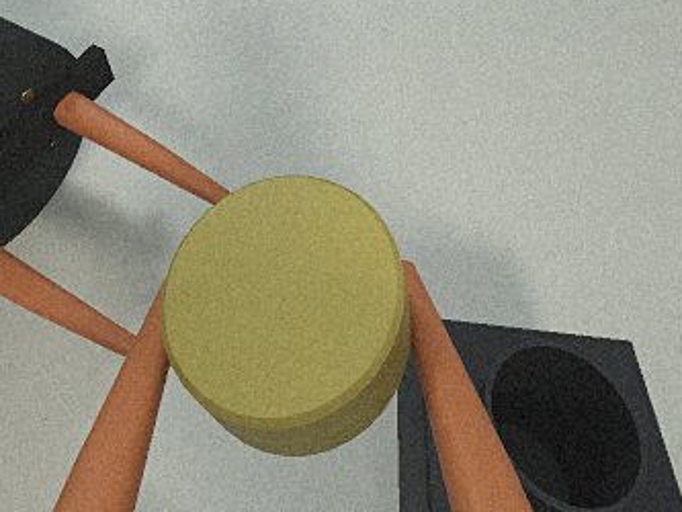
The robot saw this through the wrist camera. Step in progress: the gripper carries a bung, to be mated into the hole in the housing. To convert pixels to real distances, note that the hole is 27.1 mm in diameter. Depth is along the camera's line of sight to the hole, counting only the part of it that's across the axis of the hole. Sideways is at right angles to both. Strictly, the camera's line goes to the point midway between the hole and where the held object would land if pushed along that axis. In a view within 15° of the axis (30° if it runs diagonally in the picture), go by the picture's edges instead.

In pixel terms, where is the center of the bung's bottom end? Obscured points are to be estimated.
[327, 378]

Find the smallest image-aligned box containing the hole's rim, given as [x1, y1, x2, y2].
[491, 345, 640, 508]

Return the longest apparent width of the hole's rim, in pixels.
182 px

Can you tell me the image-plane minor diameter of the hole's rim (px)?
125 px

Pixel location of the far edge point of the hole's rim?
[579, 357]

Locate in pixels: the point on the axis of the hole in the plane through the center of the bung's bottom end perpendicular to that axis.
[567, 415]

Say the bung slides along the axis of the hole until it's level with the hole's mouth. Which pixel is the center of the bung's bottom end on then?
[326, 383]

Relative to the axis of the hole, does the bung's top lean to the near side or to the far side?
Near side

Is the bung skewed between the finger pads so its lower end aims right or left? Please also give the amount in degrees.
Right, 11°
